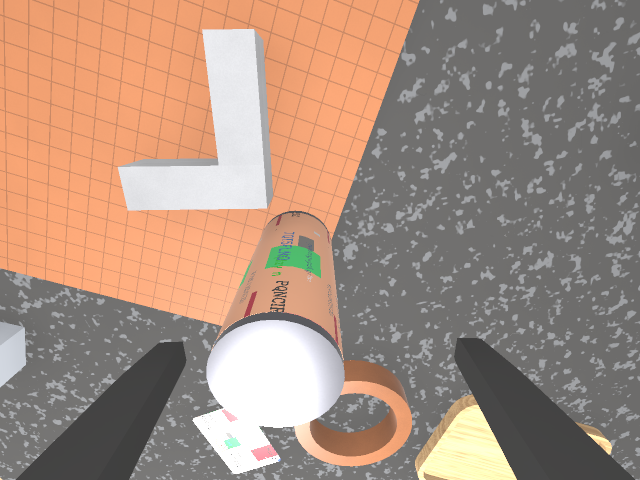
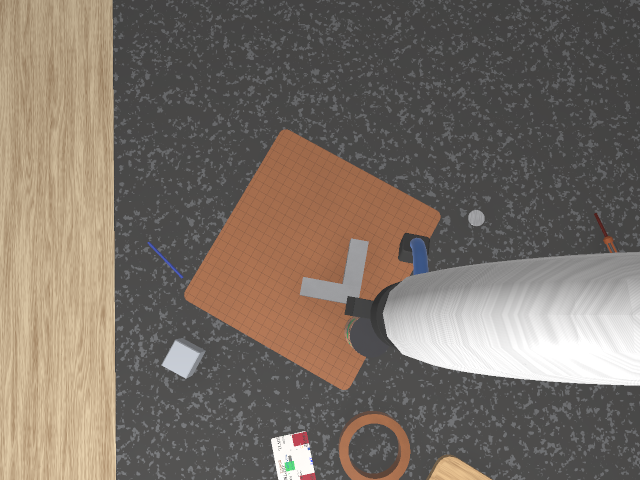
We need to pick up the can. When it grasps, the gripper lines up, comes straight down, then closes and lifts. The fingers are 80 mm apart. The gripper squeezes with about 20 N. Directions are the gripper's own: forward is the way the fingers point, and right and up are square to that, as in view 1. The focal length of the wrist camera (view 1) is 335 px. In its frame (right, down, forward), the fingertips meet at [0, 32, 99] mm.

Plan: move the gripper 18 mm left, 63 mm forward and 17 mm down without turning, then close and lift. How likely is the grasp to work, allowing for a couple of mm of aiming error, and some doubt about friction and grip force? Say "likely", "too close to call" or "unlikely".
likely

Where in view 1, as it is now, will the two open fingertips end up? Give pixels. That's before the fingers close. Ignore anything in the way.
[202, 292] and [365, 290]

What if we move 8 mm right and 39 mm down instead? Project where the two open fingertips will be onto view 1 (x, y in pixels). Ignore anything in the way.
[227, 444] and [463, 441]

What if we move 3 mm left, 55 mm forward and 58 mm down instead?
[235, 369] and [392, 367]

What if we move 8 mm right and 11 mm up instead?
[206, 318] and [489, 315]

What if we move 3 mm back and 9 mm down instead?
[185, 381] and [455, 377]
